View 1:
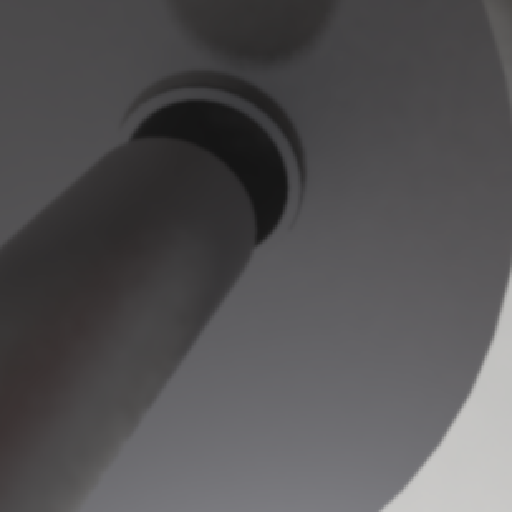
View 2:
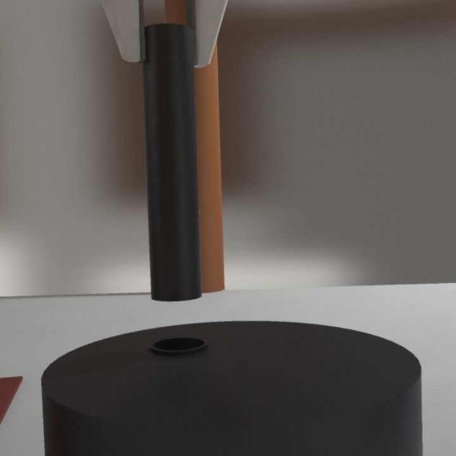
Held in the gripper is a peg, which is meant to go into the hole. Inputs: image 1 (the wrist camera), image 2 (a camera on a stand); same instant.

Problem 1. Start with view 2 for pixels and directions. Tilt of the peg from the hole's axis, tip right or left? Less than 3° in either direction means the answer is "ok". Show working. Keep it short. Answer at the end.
Tip at [176, 297]
50 mm back along its center line: [171, 147]
If it were straight, that would be at [170, 147]
The difference has a component of 0.3 px right
At about 3.03 px/mm, that's 0.3 / 3.03 = 0.1 mm
Its tail end leans asin(0.1 / 50) = 0° that way
Answer: ok
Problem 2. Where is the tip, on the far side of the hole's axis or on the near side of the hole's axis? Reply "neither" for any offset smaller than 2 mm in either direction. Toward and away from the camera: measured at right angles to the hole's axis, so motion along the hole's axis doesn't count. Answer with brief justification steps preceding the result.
View 2: tip at [176, 297], hole at [178, 343]
View 1: tip at [167, 222], hole at [205, 180]
Let g be the gap along the axis, d the offset away from view 2's camera, and s the offset to the right in view 2
s ≈ -0.1 mm
In view 2 it looks 15.5 mm out along the axis: 0.97 g + 0.24 d = 15.5
In view 1 it looks -0.1 mm across the axis (right is positive): 1.0 d - 0.02 s = -0.1
Solving: g = 16.0 mm, d = -0.1 mm
Answer: neither
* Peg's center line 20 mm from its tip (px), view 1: [108, 289]
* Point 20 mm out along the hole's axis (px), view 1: [156, 237]
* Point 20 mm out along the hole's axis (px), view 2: [176, 285]
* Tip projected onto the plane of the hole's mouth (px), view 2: [178, 343]
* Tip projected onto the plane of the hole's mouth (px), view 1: [205, 178]
